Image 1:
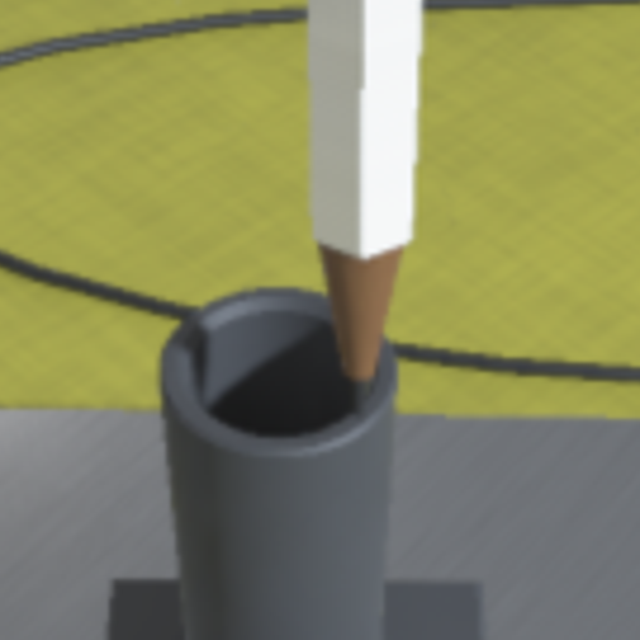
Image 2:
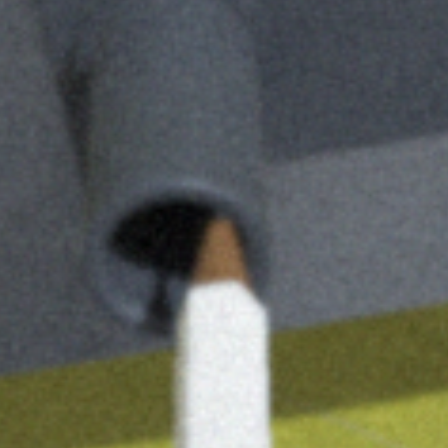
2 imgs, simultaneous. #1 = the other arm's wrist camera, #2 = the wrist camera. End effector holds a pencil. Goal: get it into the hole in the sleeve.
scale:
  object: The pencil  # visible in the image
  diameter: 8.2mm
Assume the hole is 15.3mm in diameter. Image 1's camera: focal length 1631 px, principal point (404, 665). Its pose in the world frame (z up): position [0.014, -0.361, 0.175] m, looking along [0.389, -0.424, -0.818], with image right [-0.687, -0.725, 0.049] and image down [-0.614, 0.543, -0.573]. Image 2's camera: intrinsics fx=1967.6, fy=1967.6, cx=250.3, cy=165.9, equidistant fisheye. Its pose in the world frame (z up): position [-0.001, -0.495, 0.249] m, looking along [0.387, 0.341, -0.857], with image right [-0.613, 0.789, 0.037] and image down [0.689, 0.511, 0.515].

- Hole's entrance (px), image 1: (278, 365)
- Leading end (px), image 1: (358, 412)
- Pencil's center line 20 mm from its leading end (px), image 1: (360, 215)
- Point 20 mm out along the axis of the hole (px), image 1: (274, 171)
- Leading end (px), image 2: (220, 204)
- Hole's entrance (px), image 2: (176, 264)
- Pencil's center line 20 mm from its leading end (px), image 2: (220, 320)
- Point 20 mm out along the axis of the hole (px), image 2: (177, 378)
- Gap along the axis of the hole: 0.6 mm
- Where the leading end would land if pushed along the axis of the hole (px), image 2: (220, 201)
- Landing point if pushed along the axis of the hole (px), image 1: (358, 417)
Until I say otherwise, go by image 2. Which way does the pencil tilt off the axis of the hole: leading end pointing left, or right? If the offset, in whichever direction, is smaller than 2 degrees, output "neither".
neither
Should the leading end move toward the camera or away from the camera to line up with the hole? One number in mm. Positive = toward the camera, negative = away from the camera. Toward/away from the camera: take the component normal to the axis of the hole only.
-7.6
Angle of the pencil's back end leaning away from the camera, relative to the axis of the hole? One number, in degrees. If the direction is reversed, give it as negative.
1
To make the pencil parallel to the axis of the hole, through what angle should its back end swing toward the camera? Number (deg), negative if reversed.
1
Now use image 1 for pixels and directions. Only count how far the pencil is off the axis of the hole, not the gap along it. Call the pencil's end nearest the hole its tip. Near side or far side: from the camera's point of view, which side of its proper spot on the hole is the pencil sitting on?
Near side
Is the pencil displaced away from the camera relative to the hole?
No
